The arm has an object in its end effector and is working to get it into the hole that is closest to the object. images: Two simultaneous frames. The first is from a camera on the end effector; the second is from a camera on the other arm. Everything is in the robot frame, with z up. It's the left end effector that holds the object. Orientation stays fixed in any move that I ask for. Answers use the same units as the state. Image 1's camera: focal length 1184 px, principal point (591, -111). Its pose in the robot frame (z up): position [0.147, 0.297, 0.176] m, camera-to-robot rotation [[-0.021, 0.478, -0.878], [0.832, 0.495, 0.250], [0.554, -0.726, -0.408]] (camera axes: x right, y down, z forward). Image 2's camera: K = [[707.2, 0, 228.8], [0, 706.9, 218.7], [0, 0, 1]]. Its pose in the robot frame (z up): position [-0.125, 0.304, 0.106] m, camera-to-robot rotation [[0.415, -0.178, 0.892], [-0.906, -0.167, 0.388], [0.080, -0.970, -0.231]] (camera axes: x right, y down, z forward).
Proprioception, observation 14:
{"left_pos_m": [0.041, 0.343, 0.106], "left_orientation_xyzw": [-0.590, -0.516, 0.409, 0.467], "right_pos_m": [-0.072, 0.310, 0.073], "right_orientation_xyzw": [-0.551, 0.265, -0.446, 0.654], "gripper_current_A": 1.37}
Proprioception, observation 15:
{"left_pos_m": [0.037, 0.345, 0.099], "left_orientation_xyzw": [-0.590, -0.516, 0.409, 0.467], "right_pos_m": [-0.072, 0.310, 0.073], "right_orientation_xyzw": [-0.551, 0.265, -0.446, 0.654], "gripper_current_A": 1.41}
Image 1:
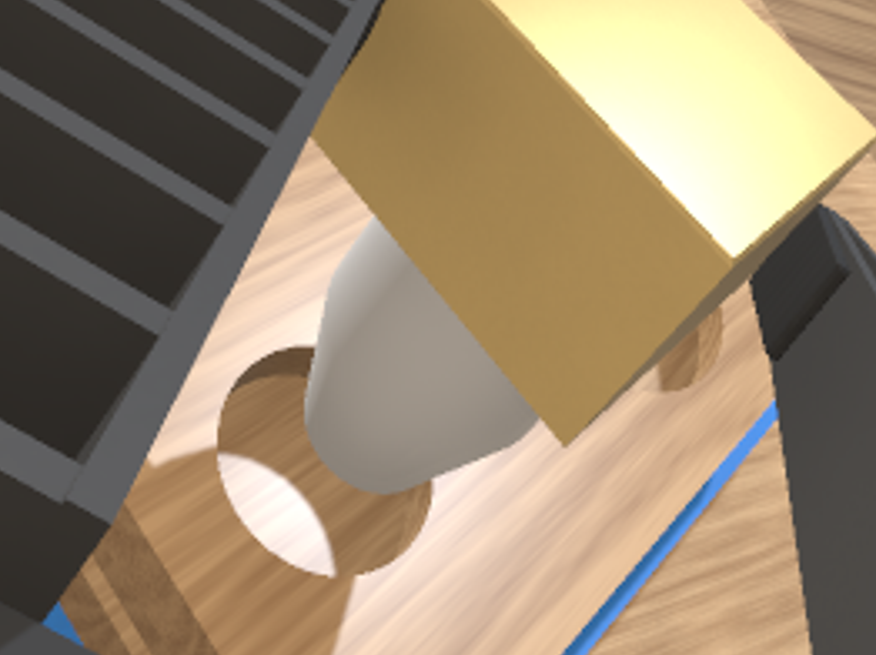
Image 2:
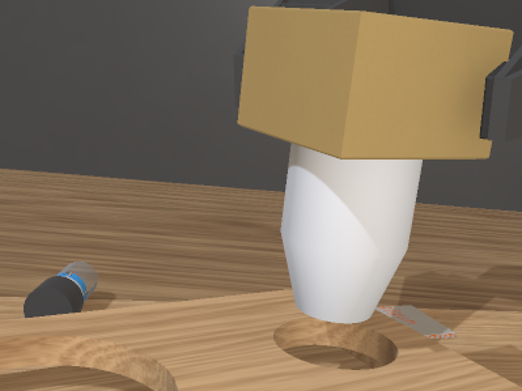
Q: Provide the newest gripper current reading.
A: 1.41 A

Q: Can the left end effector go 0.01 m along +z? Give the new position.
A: [0.037, 0.345, 0.109]
